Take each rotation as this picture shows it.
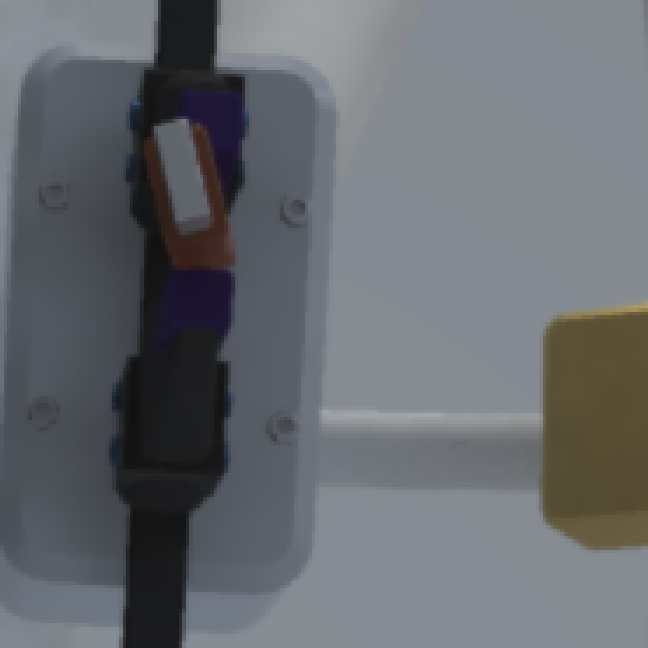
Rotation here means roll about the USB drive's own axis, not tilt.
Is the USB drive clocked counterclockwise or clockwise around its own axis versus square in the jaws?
Counterclockwise
